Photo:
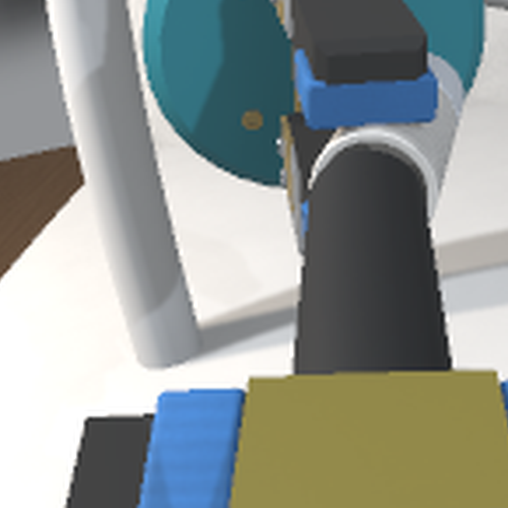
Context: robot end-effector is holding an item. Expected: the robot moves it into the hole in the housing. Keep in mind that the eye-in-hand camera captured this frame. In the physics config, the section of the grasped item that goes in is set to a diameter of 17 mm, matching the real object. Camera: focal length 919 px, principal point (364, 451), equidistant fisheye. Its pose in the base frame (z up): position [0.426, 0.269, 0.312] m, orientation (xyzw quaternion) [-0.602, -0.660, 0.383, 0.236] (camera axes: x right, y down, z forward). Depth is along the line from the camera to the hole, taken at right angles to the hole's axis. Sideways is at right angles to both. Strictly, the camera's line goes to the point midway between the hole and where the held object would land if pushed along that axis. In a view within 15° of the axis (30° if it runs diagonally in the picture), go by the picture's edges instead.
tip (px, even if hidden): (366, 199)
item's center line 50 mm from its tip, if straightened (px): (286, 380)
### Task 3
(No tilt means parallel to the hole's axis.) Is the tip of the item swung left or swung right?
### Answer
It's swung left.
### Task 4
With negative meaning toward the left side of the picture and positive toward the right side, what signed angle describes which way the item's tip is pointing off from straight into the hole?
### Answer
-10°
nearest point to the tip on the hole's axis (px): (362, 217)
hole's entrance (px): (373, 192)
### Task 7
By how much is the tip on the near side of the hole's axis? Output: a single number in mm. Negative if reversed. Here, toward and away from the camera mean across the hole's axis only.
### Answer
3
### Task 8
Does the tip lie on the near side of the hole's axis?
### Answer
yes
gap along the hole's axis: 10 mm
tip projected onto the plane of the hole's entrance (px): (377, 175)
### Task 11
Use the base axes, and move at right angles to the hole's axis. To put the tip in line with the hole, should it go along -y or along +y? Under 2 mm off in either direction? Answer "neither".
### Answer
neither
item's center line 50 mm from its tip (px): (373, 399)
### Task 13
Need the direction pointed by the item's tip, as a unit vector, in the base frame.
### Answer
[-0.98, -0.17, 0.05]
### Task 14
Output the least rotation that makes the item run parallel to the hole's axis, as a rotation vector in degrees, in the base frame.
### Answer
[0, -4, -10]
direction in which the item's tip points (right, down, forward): [-0.01, -0.64, 0.77]
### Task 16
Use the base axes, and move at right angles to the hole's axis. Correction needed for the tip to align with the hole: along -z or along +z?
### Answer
-z
